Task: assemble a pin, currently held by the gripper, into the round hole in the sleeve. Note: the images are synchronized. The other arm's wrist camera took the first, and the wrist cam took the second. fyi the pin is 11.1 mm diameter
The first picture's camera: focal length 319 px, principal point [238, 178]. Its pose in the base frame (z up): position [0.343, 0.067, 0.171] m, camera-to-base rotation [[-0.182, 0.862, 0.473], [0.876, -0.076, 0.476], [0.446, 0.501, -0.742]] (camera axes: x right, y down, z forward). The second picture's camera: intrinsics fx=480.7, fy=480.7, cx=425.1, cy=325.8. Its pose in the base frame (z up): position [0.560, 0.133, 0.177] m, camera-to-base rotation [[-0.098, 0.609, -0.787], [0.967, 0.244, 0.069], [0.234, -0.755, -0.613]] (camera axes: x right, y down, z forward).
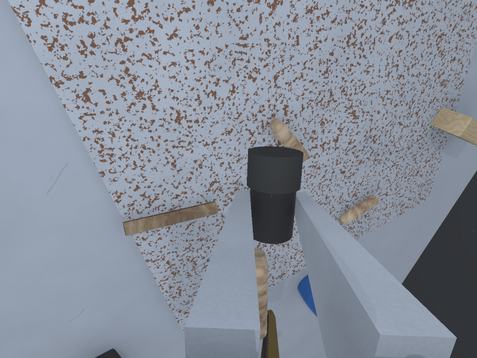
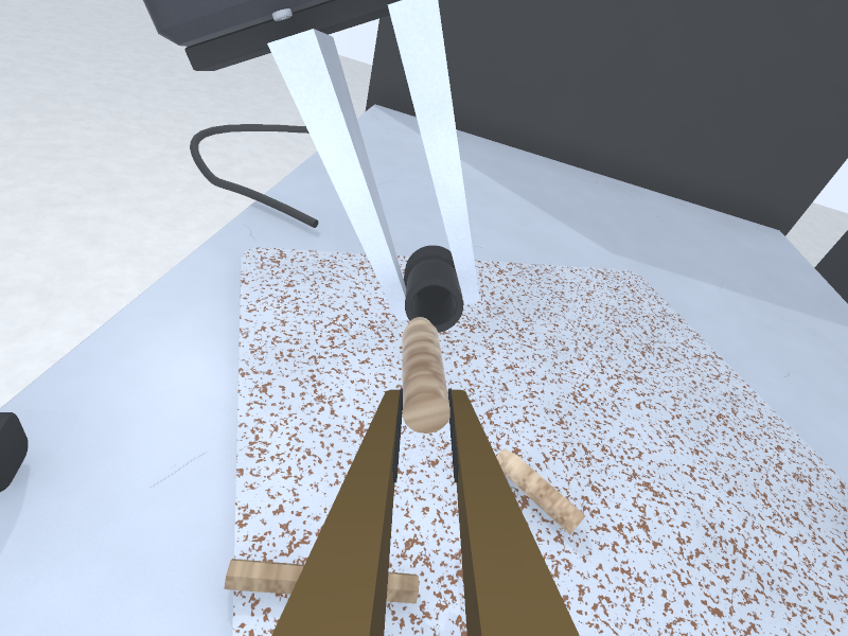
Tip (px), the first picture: [257, 253]
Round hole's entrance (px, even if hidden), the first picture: [270, 233]
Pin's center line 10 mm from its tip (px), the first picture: [256, 271]
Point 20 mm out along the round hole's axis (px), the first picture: [267, 272]
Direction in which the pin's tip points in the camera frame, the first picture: [-0.01, -0.95, -0.33]
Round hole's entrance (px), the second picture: [434, 306]
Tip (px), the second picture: [419, 327]
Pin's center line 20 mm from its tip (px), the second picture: [422, 359]
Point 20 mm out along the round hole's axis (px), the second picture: [435, 331]
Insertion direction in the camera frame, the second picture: [0.00, -0.40, 0.91]
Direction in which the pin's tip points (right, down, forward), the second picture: [-0.05, -0.43, 0.90]
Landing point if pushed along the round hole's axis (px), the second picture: [420, 314]
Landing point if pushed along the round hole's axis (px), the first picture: [258, 231]
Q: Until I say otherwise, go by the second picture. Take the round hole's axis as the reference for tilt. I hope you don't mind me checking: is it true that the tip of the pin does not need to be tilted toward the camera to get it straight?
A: Yes
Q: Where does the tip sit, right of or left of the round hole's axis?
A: Left
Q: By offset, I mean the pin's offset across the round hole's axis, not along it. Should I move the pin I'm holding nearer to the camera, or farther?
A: I should move it nearer.
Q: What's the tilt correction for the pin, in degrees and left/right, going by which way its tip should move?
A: 3° right
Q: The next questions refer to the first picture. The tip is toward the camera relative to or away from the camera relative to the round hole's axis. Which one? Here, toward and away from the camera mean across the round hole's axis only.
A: Away
